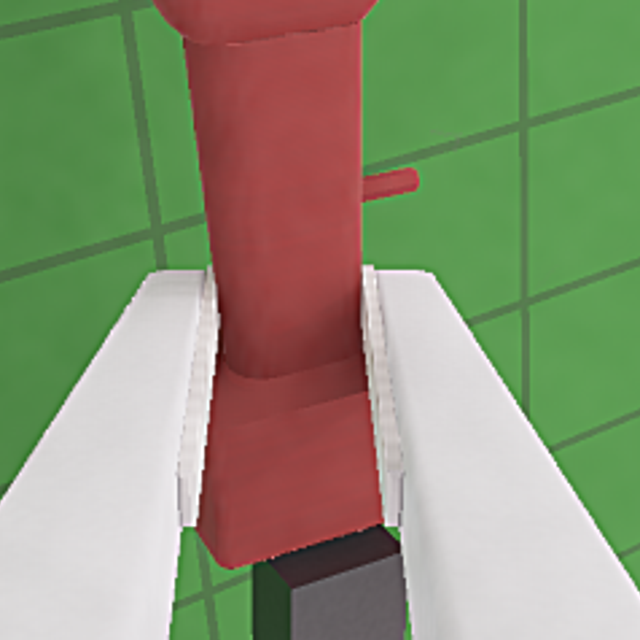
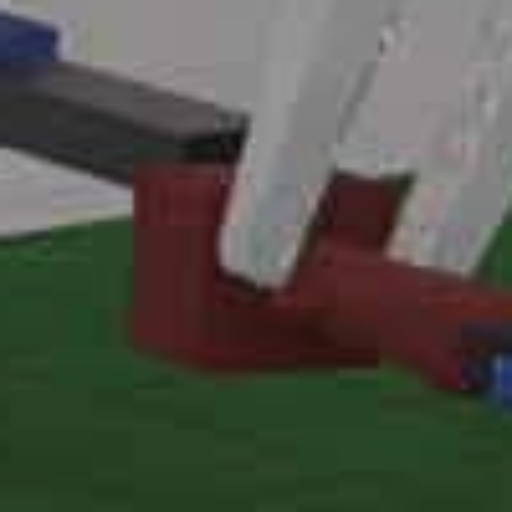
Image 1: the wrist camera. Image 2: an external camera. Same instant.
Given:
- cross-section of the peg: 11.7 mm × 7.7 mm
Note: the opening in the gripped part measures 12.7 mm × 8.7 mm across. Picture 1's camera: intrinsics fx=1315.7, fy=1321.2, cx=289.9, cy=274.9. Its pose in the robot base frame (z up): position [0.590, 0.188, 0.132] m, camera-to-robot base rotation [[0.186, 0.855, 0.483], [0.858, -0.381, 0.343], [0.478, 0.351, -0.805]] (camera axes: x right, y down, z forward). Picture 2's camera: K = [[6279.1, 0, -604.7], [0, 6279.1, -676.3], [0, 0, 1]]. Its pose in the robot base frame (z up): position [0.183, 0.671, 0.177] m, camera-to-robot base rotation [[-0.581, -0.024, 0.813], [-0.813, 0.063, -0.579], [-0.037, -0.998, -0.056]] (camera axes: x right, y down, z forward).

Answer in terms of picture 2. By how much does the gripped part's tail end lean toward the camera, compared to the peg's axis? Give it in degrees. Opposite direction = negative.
-3
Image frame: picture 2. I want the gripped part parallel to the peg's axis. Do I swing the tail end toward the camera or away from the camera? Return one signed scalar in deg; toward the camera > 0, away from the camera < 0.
3
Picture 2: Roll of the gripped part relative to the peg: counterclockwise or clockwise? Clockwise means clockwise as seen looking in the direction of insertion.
clockwise
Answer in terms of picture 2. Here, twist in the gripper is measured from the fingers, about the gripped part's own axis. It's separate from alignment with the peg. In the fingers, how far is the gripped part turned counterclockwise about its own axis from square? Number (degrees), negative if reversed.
23
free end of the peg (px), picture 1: [329, 546]
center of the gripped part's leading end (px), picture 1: [302, 482]
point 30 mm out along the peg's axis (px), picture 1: [333, 230]
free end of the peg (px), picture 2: [233, 165]
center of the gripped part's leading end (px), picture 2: [221, 254]
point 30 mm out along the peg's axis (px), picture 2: [387, 212]
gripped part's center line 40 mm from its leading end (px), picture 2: [449, 325]
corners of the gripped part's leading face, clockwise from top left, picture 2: [132, 165], [318, 159], [308, 341], [122, 350]
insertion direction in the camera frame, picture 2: [-0.40, -0.04, 0.92]
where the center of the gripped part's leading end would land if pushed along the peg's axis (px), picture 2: [217, 252]
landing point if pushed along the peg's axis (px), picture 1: [302, 490]
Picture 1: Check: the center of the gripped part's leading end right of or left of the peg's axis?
left
